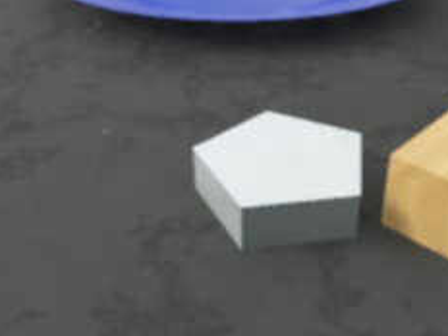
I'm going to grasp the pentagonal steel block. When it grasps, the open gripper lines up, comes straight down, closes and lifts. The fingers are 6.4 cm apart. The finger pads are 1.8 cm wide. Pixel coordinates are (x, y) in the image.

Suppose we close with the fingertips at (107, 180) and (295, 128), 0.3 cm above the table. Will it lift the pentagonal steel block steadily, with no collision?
No
